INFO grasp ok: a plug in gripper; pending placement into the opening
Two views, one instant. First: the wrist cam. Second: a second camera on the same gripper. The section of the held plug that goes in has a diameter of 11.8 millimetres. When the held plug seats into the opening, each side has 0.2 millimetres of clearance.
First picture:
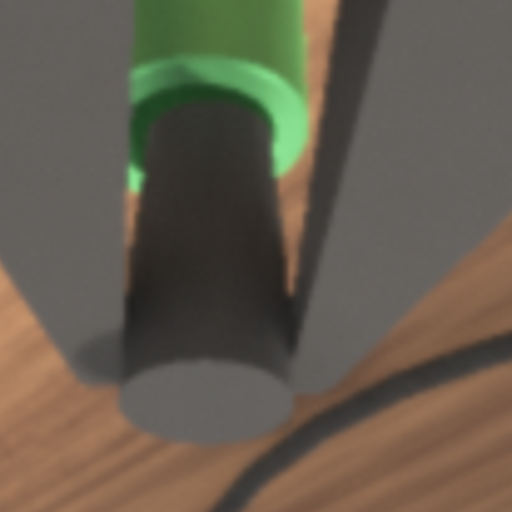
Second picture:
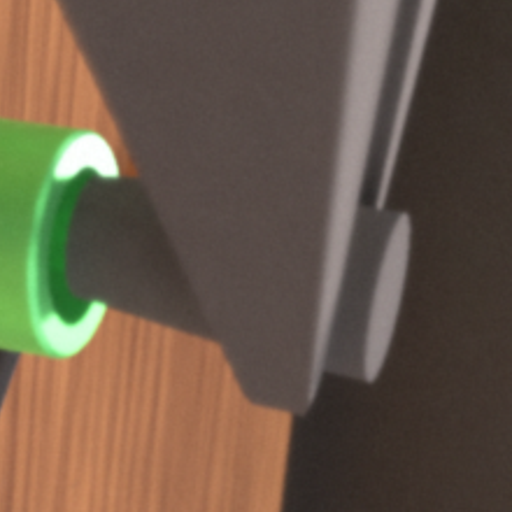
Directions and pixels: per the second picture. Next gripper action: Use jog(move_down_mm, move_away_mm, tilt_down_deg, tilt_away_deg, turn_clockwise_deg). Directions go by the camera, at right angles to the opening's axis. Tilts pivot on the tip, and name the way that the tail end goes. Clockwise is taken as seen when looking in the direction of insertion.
jog(0.9, -0.6, -3, -1, 0)
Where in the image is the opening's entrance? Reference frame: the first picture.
(196, 136)
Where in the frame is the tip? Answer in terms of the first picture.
(209, 139)
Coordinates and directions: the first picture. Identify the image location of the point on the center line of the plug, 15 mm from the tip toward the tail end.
(206, 304)
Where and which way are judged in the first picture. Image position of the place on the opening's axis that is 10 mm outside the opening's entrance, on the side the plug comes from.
(197, 241)
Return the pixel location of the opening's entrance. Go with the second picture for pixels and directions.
(80, 246)
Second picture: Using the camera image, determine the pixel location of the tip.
(89, 236)
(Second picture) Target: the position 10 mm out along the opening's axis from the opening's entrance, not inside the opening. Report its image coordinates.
(206, 265)
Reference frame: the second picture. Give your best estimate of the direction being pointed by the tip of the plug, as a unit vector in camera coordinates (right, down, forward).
[-0.96, -0.22, 0.17]
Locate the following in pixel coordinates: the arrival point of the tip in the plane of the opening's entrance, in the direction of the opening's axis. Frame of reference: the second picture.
(85, 235)
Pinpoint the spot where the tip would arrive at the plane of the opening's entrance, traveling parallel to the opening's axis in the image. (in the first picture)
(209, 135)
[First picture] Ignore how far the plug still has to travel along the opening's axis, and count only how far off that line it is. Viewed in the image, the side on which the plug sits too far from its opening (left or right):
Right
